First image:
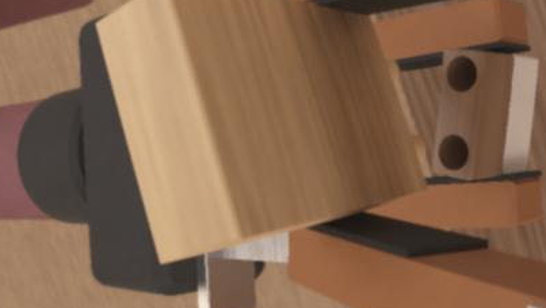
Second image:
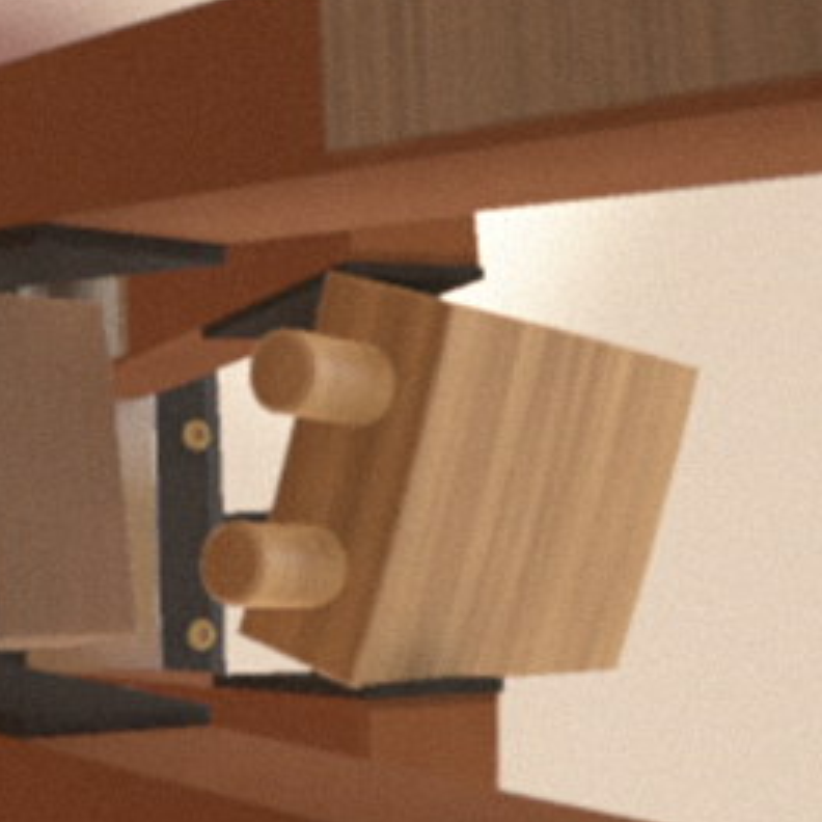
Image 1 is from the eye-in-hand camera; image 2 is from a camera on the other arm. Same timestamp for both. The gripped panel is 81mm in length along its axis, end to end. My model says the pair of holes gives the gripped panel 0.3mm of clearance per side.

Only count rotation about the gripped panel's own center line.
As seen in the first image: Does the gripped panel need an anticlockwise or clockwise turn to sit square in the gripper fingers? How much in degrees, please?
clockwise, 20 deg
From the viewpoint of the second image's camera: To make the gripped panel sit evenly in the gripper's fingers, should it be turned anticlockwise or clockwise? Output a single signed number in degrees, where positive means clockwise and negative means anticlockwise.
-20
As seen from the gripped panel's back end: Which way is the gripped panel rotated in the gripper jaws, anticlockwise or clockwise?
anticlockwise
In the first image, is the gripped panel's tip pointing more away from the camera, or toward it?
away
